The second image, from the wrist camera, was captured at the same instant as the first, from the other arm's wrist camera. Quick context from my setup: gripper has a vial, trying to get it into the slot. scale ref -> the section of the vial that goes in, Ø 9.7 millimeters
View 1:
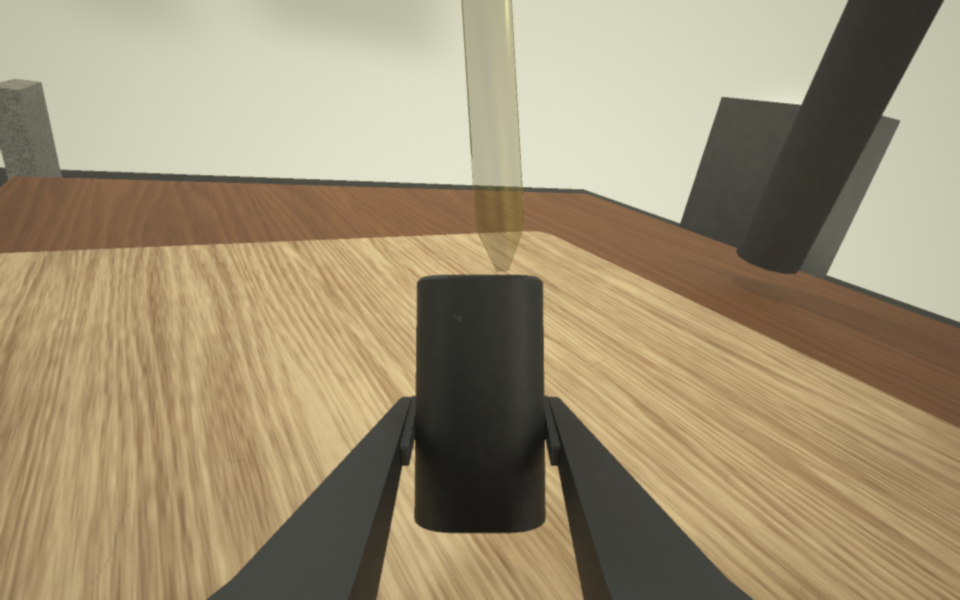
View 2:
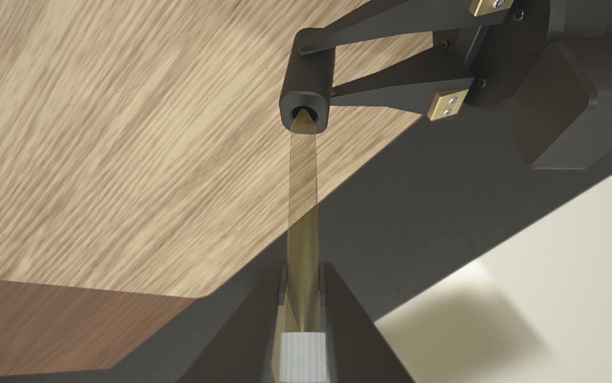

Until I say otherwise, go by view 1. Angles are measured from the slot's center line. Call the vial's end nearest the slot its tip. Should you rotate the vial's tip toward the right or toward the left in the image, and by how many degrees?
Toward the left, 3°

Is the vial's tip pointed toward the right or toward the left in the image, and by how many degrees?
Toward the right, 3°

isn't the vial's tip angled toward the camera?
no

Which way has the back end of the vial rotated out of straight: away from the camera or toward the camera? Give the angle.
Toward the camera, 7°

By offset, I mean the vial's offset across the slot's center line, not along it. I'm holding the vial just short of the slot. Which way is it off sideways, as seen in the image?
Right.

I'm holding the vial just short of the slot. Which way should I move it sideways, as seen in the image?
Left.
